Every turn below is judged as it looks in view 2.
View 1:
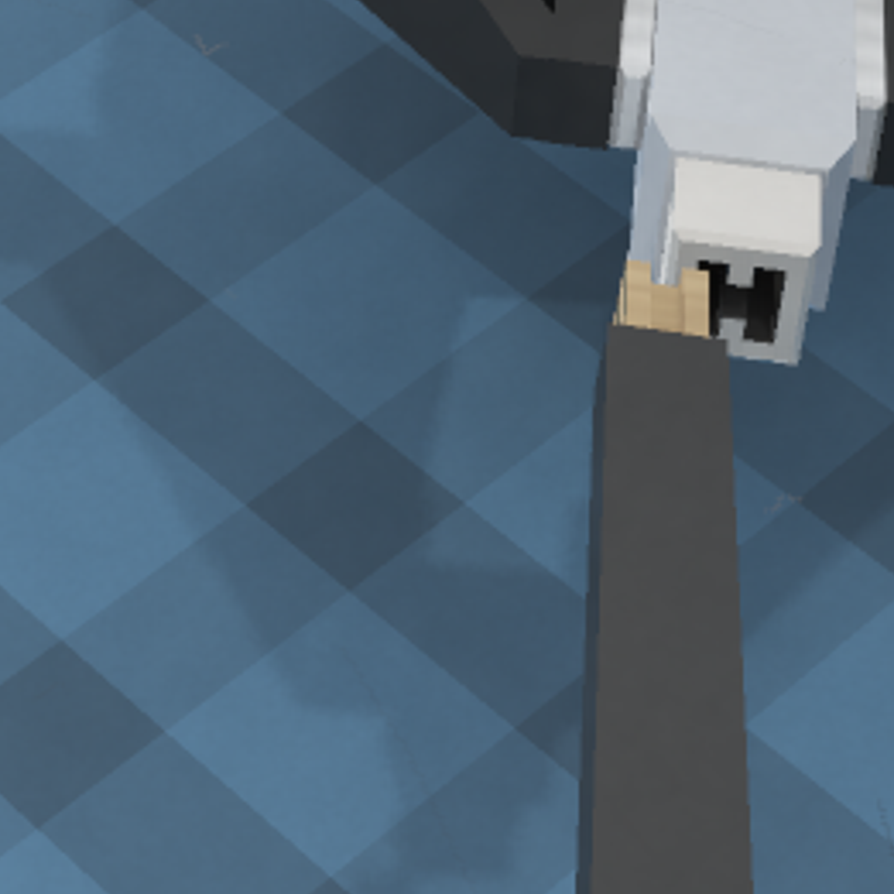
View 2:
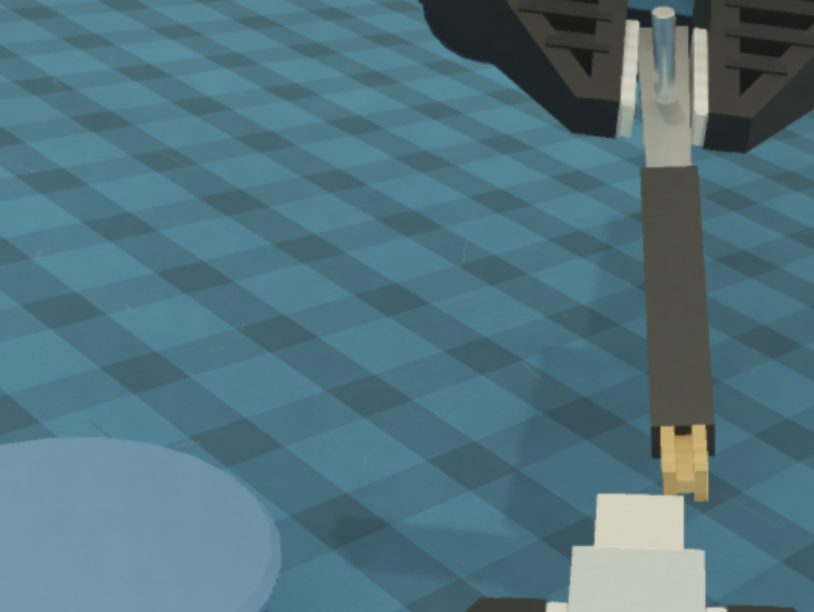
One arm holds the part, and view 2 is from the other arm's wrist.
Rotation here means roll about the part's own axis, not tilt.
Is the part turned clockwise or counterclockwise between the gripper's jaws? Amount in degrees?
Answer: 8.8° counterclockwise
